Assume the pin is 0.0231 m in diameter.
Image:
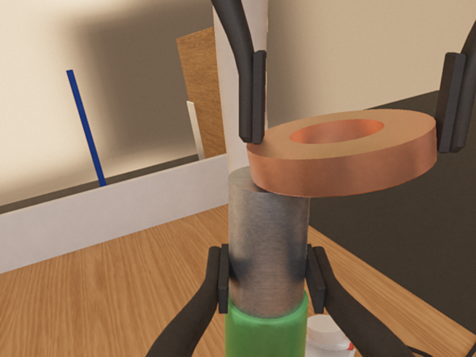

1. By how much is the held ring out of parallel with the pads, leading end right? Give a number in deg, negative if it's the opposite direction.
11
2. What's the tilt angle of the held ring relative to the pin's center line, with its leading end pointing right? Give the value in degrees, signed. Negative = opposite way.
11
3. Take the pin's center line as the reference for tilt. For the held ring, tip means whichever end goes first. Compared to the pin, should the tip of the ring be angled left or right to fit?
Left.
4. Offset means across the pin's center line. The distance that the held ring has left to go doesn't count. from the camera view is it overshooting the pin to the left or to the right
to the right
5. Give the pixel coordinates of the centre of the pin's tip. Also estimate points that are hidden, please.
(269, 177)
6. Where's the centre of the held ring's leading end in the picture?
(339, 163)
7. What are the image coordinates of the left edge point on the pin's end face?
(229, 175)
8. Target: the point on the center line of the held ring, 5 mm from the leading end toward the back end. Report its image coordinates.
(337, 145)
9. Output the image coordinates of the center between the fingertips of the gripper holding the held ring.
(345, 144)
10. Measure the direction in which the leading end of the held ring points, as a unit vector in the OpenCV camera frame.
[0.18, 0.94, 0.30]
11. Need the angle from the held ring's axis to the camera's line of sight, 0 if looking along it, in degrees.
72°
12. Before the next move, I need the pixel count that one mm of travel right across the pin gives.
3.6
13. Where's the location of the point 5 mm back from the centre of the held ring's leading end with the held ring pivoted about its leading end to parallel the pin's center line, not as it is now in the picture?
(340, 145)
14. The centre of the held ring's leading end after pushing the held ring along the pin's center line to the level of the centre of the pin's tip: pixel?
(337, 178)
